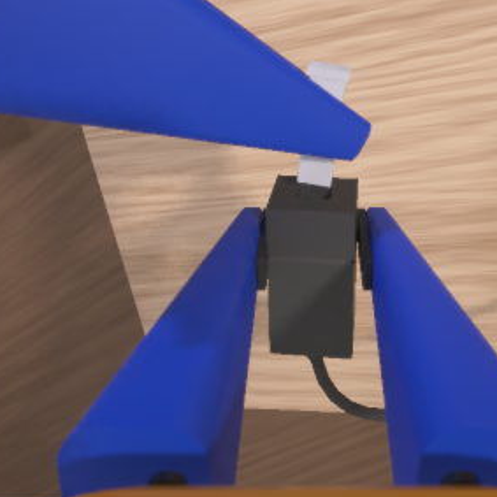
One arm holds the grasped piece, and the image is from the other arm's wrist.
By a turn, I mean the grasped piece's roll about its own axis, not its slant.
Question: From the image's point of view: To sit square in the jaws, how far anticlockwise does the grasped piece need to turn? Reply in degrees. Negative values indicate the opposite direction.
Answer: 30
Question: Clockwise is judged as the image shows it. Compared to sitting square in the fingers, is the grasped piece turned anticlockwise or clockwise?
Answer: Clockwise
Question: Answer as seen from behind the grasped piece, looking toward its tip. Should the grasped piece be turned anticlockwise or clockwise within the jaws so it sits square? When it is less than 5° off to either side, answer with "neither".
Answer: Anticlockwise
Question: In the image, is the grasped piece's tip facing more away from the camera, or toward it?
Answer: Away
